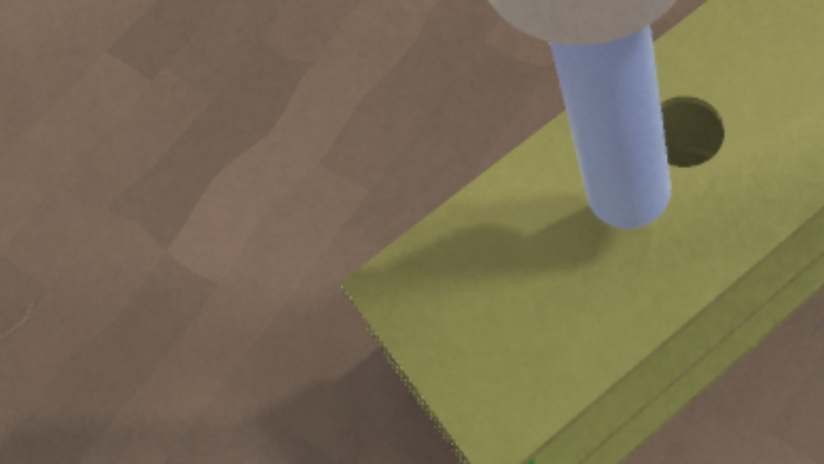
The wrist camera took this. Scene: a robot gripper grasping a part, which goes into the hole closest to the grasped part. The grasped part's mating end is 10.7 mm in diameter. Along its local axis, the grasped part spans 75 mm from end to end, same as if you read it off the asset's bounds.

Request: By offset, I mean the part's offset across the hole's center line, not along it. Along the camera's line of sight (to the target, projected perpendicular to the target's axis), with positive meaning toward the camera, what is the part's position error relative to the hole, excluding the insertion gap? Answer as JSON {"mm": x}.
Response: {"mm": 13}

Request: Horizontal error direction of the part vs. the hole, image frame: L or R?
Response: L

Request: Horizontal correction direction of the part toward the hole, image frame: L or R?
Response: R

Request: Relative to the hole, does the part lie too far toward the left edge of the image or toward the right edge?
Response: It lies too far toward the left edge.
